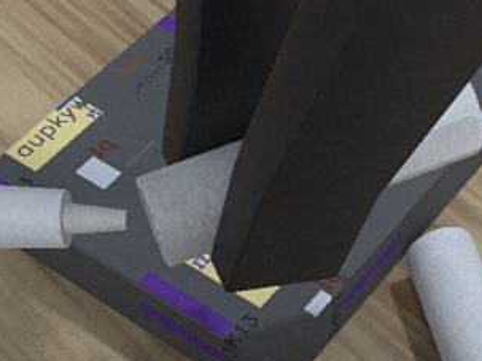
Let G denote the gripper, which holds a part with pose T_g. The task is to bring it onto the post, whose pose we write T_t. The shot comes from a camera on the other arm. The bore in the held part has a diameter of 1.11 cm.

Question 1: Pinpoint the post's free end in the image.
(127, 220)
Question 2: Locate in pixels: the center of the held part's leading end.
(152, 223)
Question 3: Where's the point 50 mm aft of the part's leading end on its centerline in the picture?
(448, 115)
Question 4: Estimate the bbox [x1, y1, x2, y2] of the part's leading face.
[135, 178, 169, 267]
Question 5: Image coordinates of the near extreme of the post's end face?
(125, 220)
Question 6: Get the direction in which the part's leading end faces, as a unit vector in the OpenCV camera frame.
[-0.93, 0.36, -0.08]
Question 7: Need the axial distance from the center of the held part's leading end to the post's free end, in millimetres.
3.9 mm
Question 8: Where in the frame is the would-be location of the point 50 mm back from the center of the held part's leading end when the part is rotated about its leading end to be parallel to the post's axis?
(479, 231)
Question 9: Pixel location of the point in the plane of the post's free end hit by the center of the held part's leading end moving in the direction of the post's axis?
(126, 222)
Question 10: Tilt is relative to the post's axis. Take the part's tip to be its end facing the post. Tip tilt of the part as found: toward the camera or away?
As found, the tip is tilted 12° toward the camera.
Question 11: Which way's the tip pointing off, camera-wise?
Toward the camera.
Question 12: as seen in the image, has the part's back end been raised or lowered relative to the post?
it's been raised.
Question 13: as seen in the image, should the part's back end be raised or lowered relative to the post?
it should be lowered.
